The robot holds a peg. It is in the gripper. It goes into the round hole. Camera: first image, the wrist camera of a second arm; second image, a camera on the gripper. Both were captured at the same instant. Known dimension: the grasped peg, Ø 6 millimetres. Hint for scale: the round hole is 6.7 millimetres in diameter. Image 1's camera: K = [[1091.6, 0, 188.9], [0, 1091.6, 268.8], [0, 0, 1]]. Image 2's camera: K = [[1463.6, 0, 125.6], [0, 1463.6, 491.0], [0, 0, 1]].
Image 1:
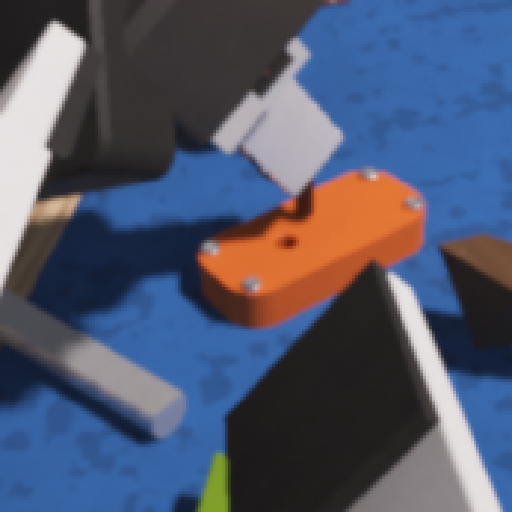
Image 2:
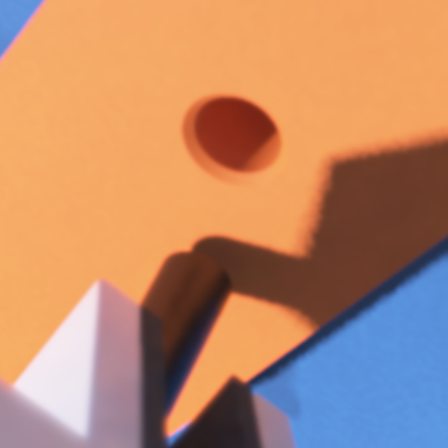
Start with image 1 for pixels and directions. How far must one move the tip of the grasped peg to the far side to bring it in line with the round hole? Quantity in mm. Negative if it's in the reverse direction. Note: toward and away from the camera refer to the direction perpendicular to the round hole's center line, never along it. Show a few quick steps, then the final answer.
Image 1: tip at [303, 212], round hole at [285, 240]
Image 2: tip at [196, 280], round hole at [234, 141]
Let g be the gap along the axis, d the offset away from image 1's camera, and s the offset to the right in image 1
s ≈ 5.8 mm
In image 1 it looks 8.5 mm out along the axis: 0.79 g + 0.61 d - 0.01 s = 8.5
In image 2 it looks 2.5 mm across the axis (right is positive): 0.64 d - 0.76 s = 2.5
Solving: g = 2.5 mm, d = 10.8 mm
So: -10.8
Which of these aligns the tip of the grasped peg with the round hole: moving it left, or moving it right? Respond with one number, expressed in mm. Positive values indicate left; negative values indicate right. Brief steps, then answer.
Tip at [303, 212], round hole at [285, 240]
Gap along the axis ≈ 2.5 mm
Pushed straight in, it lands at [304, 218]
Its miss has a component of 19.3 px right
Scale that way ≈ 3.32 px/mm
Offset = 19.3 / 3.32 = 5.8 mm
So: 5.8
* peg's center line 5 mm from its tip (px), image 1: [303, 198]
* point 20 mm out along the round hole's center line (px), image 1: [283, 185]
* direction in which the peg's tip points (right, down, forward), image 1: [0.07, 0.78, 0.62]
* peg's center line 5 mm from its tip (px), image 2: [173, 323]
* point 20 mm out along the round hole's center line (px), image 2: [132, 328]
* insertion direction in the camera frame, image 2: [0.37, -0.74, 0.56]
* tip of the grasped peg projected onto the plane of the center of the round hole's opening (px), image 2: [206, 259]
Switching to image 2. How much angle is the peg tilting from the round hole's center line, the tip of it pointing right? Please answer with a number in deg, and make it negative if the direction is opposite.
0
